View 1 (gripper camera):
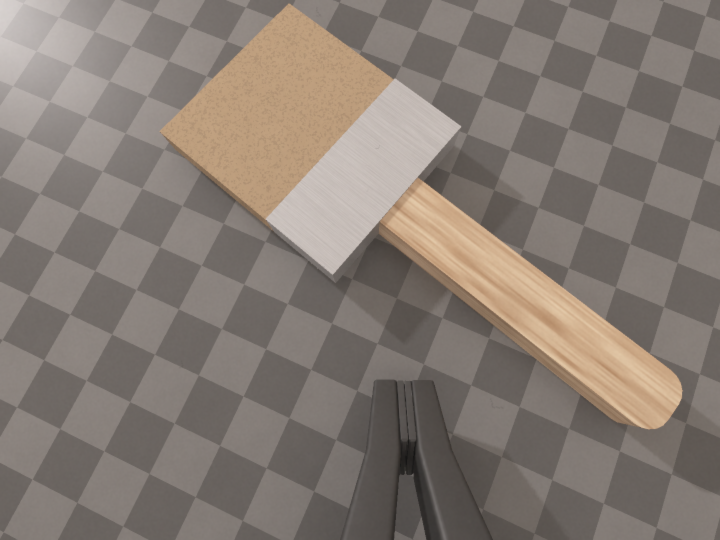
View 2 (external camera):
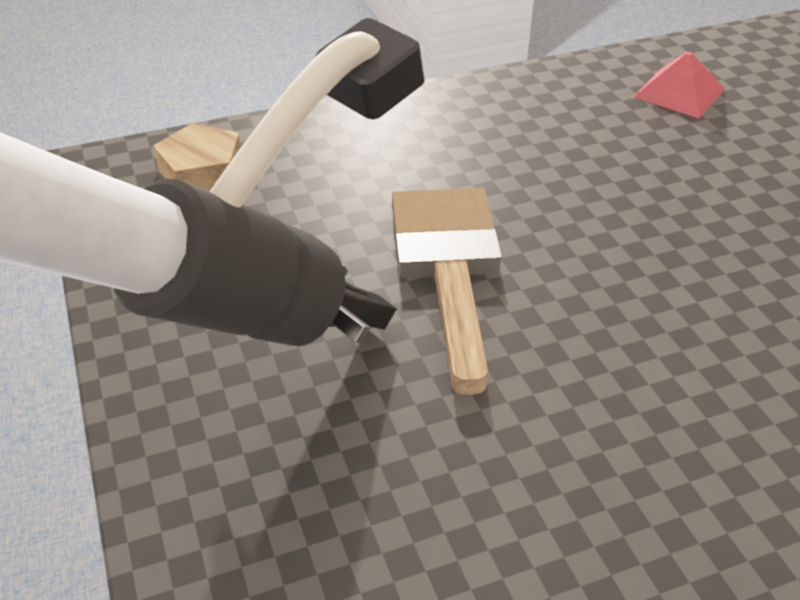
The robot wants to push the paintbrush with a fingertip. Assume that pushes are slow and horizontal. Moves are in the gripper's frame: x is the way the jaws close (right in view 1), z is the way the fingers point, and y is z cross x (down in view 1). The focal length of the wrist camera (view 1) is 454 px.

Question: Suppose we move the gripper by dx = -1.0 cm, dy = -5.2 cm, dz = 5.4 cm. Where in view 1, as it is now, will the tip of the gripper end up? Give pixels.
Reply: (370, 151)

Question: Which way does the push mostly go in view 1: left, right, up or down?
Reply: up

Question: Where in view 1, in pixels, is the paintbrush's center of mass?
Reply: (378, 191)

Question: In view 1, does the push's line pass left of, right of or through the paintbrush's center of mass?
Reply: Through it

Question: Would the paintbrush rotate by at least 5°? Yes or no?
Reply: No
